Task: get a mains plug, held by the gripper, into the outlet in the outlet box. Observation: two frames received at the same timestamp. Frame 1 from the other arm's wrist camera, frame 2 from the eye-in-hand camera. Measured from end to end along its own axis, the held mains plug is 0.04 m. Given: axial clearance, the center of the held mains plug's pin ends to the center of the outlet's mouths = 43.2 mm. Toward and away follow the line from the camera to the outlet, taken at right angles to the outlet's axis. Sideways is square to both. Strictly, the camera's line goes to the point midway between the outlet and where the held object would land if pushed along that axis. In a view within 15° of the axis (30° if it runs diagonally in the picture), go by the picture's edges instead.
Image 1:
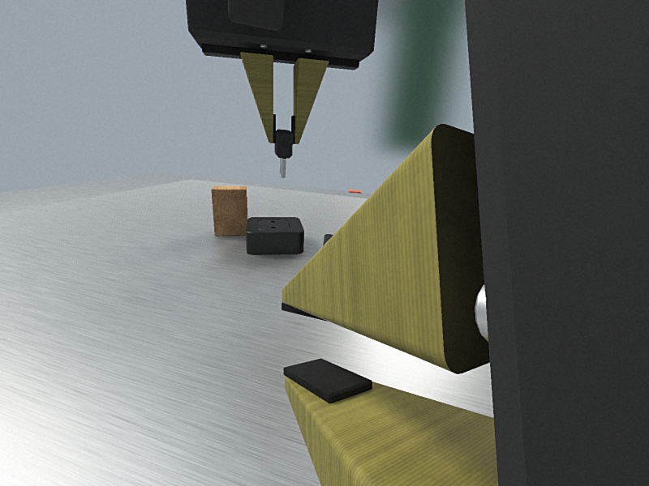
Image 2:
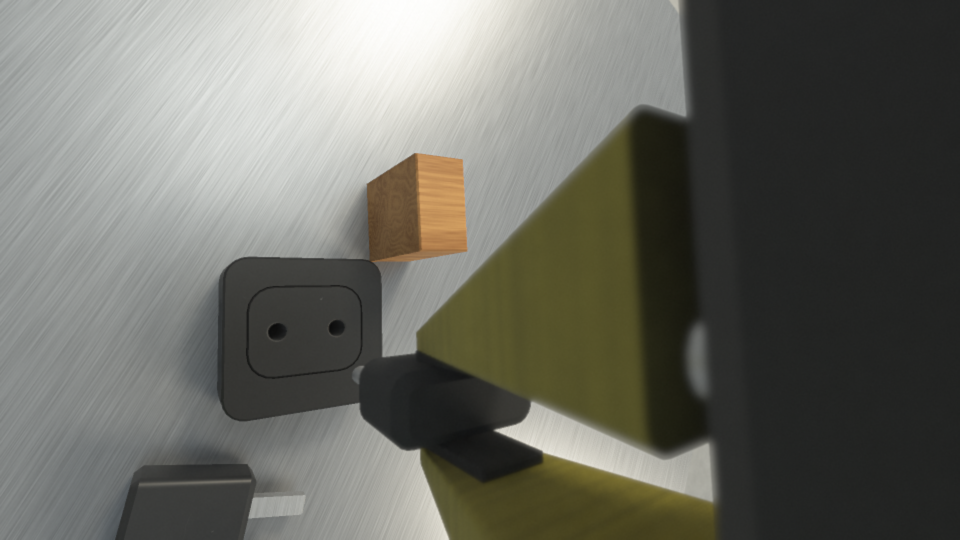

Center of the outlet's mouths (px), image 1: [273, 224]
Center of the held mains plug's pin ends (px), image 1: [282, 175]
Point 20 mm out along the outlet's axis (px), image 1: [273, 203]
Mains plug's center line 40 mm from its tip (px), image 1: [283, 130]
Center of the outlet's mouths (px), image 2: [308, 329]
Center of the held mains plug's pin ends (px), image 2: [394, 369]
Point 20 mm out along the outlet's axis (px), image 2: [324, 333]
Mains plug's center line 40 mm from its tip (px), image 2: [473, 402]
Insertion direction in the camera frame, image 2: [-0.55, 0.07, 0.83]
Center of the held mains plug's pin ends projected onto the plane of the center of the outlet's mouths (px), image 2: [345, 353]
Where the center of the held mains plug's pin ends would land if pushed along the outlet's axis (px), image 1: [282, 220]

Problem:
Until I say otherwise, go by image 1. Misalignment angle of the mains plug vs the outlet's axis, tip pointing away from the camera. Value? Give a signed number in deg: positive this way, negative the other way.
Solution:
1

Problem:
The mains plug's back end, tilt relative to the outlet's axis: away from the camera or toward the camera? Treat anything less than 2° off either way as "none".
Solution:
none

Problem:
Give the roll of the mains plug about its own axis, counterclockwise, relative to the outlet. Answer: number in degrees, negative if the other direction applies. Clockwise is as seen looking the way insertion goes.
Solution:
1

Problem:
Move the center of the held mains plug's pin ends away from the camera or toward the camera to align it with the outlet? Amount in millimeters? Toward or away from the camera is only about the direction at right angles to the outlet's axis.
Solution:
Toward, 12.9 mm

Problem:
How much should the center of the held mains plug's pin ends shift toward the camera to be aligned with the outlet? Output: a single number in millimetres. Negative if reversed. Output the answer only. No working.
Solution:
12.9

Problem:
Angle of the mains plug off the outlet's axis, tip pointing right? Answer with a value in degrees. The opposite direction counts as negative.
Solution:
-1

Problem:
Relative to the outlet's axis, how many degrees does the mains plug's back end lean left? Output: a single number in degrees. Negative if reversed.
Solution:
-1

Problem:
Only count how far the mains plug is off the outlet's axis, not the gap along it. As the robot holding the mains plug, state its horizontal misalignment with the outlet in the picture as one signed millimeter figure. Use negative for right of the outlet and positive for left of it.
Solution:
-8.4 mm

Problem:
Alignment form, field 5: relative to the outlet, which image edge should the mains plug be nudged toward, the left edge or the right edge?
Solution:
Left edge
